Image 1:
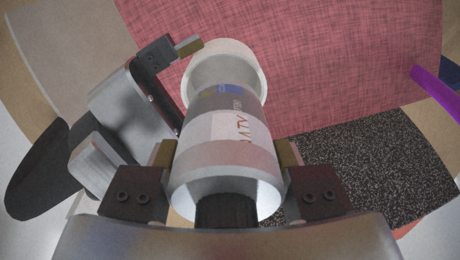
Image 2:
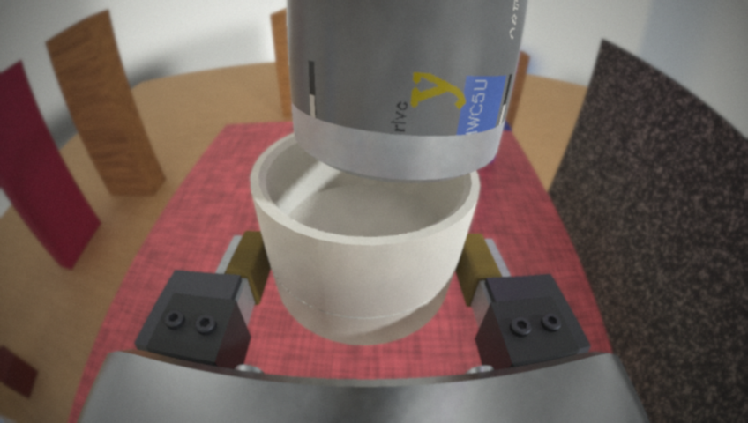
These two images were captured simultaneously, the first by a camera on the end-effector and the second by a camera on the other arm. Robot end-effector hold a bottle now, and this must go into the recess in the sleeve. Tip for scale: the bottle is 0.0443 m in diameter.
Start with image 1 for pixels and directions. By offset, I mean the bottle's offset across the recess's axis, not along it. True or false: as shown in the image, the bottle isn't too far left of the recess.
True
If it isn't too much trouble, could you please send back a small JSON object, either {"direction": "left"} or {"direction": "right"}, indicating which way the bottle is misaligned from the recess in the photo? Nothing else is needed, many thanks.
{"direction": "right"}
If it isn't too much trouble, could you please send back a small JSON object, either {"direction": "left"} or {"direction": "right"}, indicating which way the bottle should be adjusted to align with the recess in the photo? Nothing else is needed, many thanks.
{"direction": "left"}
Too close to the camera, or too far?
Too far.
